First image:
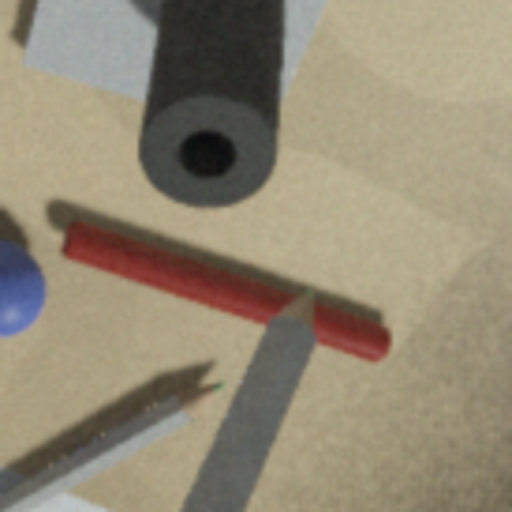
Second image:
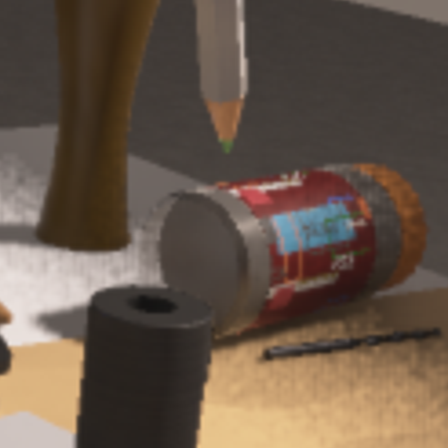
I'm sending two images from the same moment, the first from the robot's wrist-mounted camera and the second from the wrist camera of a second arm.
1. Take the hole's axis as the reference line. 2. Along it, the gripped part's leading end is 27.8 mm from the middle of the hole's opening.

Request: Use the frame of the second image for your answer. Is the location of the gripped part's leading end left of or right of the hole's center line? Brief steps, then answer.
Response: Leading end at x=227, y=152, hole at x=151, y=304
Gap along the axis ≈ 27.8 mm
Pushed straight in, it lands at x=211, y=286
Its miss has a component of 57.5 px right
Scale that way ≈ 5.12 px/mm
Offset = 57.5 / 5.12 = 11.2 mm
=> right
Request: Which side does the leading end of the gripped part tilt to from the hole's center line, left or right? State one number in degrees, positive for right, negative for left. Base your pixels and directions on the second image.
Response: +9
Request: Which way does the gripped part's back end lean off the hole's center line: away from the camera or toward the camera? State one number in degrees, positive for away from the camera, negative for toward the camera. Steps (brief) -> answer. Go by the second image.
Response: If it were straight, the gripped part would be seen about 77° from end-on
It's seen about 66° from end-on
Its back end leans 77 - 66 = 11° toward the camera, so its leading end points away from the camera
=> -11
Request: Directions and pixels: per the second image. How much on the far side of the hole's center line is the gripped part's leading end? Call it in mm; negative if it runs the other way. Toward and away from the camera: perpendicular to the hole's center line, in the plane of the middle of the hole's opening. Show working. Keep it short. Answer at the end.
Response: The second image: leading end at x=227, y=152, hole at x=151, y=304
The first image: leading end at x=310, y=290, hole at x=207, y=154
Let g be the gap along the axis, d the offset away from the second image's camera, and s the offset to the right in the second image
s ≈ 11.2 mm
In the second image it looks 31.2 mm out along the axis: 0.95 g + 0.32 d - 0.01 s = 31.2
In the first image it looks 18.9 mm across the axis (right is positive): 0.9 d + 0.44 s = 18.9
Solving: g = 27.7 mm, d = 15.5 mm
=> +15.5
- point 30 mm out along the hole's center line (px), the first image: x=193, y=272
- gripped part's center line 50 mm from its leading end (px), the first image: x=214, y=505
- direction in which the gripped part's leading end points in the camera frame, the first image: [0.39, -0.68, 0.62]
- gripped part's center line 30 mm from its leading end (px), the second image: x=219, y=7
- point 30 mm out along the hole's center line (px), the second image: x=168, y=153
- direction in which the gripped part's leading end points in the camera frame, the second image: [0.10, 0.90, 0.43]
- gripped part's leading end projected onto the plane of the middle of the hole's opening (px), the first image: x=314, y=180
